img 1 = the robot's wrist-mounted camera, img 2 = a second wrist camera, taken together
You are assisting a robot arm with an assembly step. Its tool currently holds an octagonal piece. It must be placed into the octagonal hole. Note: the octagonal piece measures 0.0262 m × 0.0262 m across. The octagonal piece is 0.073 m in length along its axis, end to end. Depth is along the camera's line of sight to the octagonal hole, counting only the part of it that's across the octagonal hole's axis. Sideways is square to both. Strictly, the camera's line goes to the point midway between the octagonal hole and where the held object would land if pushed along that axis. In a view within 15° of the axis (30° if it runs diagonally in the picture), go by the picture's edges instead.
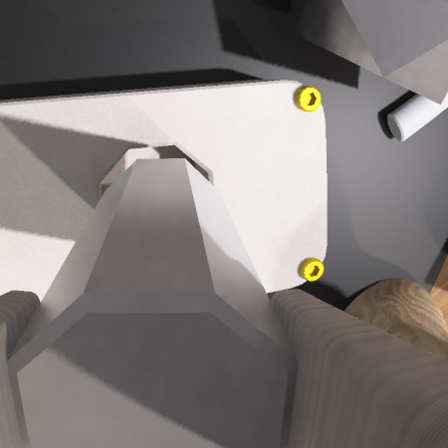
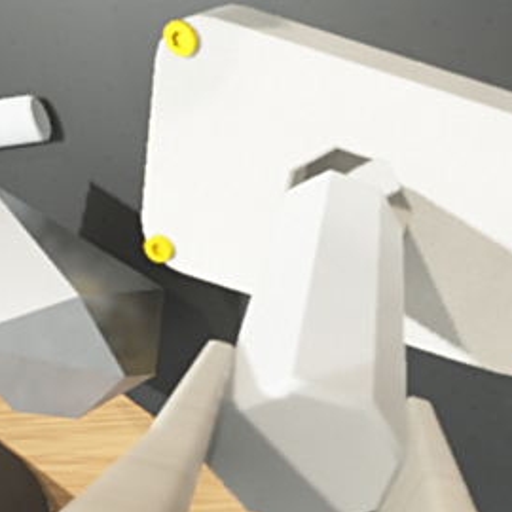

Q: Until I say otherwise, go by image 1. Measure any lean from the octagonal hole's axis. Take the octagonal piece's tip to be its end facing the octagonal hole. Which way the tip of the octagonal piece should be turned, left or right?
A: It should be turned to the left.
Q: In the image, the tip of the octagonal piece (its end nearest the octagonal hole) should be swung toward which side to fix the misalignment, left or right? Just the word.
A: left
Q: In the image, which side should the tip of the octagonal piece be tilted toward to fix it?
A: Left
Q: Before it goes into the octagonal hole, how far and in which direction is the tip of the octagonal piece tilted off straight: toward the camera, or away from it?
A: 4° away from the camera
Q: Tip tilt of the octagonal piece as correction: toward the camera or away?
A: As correction, the tip should be tilted 4° toward the camera.
